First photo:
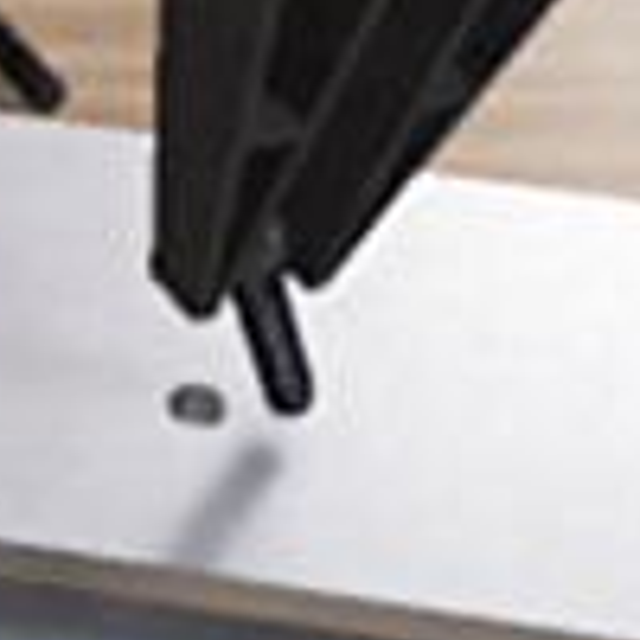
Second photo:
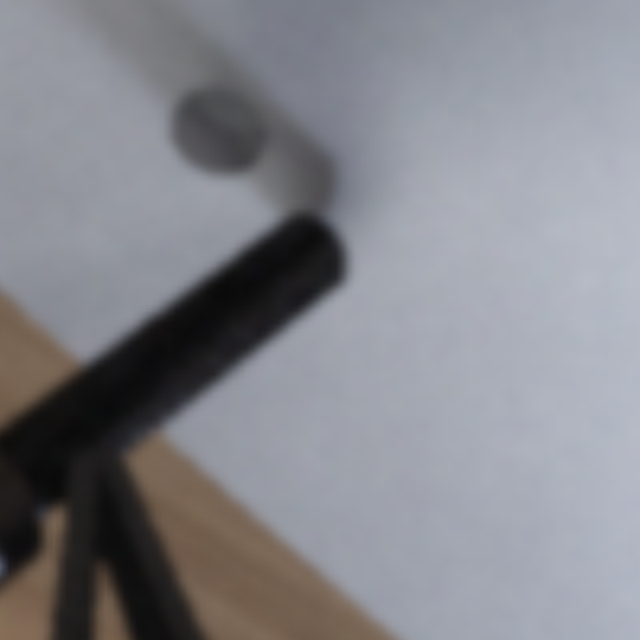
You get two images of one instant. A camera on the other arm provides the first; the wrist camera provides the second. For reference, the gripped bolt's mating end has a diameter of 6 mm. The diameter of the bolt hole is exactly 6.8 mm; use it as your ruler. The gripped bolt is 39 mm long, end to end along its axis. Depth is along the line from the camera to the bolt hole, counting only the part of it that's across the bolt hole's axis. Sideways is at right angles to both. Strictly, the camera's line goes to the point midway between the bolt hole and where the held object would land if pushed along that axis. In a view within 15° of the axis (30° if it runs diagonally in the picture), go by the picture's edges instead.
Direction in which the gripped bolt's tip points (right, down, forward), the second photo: [0.51, -0.32, 0.80]
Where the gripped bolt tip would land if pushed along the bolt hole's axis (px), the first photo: (285, 416)
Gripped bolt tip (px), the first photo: (290, 395)
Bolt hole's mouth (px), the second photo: (217, 132)
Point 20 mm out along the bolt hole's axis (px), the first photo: (222, 281)

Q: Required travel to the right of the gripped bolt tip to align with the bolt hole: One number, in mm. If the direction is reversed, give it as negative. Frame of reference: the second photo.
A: -9

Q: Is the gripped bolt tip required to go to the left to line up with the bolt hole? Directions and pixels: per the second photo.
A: Yes

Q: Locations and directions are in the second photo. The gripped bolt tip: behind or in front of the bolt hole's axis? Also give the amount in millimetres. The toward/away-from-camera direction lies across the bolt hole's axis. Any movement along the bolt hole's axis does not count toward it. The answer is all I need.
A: 3 mm behind

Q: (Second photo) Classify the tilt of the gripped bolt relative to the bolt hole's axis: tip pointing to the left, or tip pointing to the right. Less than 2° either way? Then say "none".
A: Right

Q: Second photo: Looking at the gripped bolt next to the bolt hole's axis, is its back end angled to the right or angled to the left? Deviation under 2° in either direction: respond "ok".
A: Left
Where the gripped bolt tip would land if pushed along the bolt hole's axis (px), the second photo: (326, 224)
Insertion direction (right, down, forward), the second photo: [0.15, -0.37, 0.92]
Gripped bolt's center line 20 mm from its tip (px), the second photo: (129, 391)
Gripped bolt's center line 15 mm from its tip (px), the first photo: (270, 331)
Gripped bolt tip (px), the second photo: (315, 250)
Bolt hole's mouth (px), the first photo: (197, 406)
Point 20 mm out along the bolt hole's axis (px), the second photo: (136, 286)
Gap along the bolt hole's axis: 3 mm

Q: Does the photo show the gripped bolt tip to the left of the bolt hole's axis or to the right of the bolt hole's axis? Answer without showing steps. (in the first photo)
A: Right

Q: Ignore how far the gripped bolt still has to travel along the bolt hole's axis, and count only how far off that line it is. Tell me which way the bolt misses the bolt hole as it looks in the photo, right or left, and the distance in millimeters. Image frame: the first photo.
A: Right, 10 millimeters
